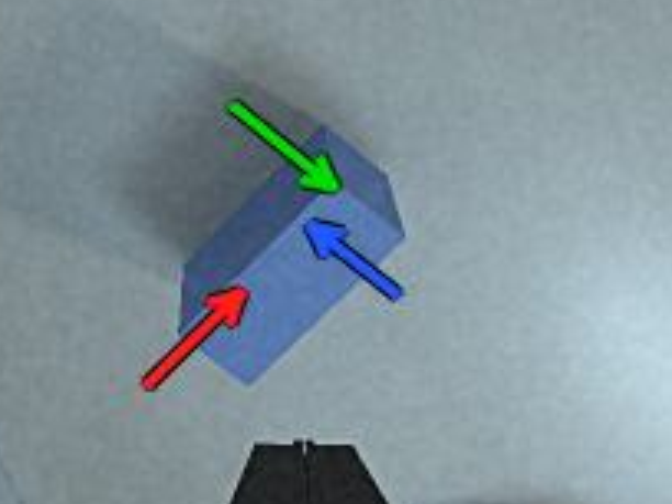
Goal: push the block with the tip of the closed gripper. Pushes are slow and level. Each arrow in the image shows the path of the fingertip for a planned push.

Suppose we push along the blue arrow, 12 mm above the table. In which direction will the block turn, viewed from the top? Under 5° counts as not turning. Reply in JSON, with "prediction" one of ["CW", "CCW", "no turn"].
{"prediction": "CCW"}
